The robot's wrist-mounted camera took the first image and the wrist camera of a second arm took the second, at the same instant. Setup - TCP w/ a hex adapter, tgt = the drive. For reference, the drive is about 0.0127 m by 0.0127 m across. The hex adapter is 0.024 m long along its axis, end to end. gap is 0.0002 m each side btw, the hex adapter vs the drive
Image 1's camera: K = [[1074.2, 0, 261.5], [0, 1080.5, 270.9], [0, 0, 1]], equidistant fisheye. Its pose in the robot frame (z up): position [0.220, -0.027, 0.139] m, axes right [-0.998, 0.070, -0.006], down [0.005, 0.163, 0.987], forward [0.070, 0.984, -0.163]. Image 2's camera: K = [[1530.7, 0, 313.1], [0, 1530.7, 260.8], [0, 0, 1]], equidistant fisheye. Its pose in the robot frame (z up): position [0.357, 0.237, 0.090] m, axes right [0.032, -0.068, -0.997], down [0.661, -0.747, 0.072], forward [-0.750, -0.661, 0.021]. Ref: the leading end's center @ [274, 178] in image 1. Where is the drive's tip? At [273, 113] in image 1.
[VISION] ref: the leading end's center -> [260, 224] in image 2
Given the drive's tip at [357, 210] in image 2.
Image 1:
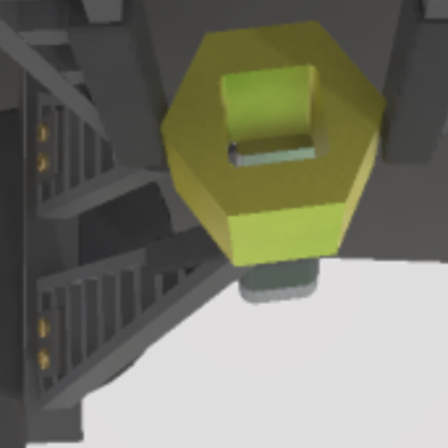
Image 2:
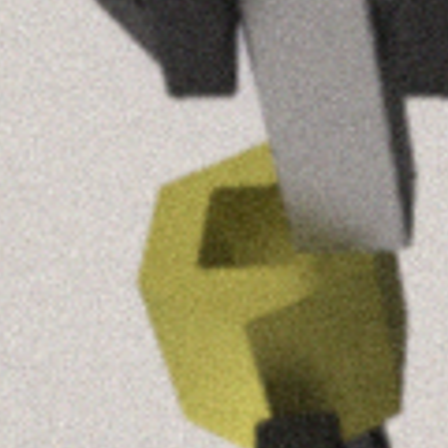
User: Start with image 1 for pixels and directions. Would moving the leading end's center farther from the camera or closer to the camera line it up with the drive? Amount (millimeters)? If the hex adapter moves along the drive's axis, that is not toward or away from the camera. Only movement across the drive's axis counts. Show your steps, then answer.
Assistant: Image 1: leading end at [274, 178], drive at [273, 113]
Image 2: leading end at [260, 224], drive at [357, 210]
Let g be the gap along the axis, d the offset away from image 1's camera, and s the offset to the right in image 1
s ≈ 0.0 mm
In image 1 it looks -9.7 mm out along the axis: 0.4 g + 0.92 d = -9.7
In image 2 it looks -0.5 mm out along the axis: 0.74 g + 0.06 d - 0.67 s = -0.5
Solving: g = 0.2 mm, d = -10.6 mm
Answer: 10.6 mm farther

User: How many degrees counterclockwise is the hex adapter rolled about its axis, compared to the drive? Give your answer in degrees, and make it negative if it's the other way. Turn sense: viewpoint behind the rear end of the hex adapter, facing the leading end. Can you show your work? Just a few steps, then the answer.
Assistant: Across its leading end, its midline runs from [182, 189] to [366, 167]
Matched to the drive, that would run from [182, 189] to [366, 167]
So it's rolled about 0°
Answer: 0

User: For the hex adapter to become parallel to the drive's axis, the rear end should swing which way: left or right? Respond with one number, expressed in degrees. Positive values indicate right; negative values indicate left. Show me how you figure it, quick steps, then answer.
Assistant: Leading end at [274, 178]
20 mm back along its center line: [274, 127]
If it were straight, that would be at [274, 127]
The difference has a component of 0.0 px right
At about 7.48 px/mm, that's 0.0 / 7.48 = 0.0 mm
Its rear end leans asin(0.0 / 20) = 0° that way
Answer: 0
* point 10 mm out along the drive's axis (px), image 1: [273, 86]
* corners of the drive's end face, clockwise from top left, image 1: [228, 81], [308, 72], [320, 147], [237, 156]
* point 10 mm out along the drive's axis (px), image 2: [369, 274]
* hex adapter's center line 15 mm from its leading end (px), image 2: [285, 317]
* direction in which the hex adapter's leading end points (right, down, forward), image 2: [-0.16, -0.70, -0.70]
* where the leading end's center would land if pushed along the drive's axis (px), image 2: [260, 223]
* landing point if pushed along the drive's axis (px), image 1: [274, 178]
